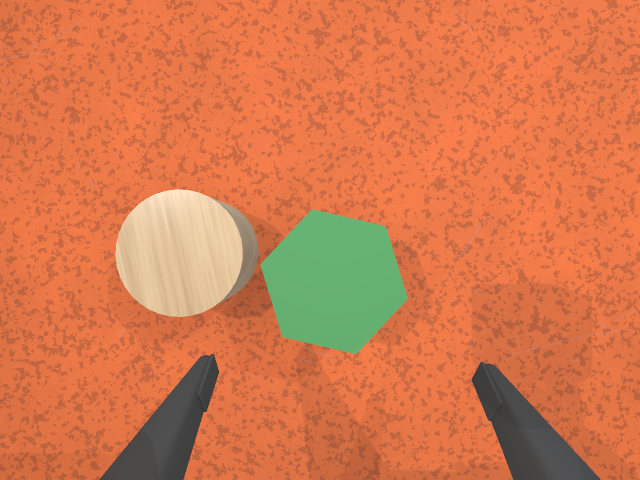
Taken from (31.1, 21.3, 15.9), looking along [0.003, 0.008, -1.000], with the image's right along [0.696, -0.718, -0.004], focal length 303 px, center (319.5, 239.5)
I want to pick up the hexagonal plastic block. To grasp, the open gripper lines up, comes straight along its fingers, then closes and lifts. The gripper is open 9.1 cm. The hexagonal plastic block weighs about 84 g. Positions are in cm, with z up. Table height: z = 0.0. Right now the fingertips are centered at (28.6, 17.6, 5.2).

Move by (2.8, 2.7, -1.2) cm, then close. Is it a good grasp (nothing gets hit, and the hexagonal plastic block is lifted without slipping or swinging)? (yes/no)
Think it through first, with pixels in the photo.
Open fingertips: (228, 253) and (459, 259)
Their height above the table: 4.0 cm
Way in: clear.
The fingers overlap it by 0.7 cm from their tips.
Width at the pads: 5.3 cm
Once gripped, the pads press on it about 10° from head-on.
Weight: about 84 g
Center of mass: (332, 275)
The pads can hold that.
Answer: yes

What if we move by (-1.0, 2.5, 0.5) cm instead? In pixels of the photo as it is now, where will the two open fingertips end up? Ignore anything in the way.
(137, 338) and (408, 346)

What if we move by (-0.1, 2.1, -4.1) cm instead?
(214, 299) and (400, 305)

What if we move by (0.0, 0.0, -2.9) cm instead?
(239, 337) and (442, 343)
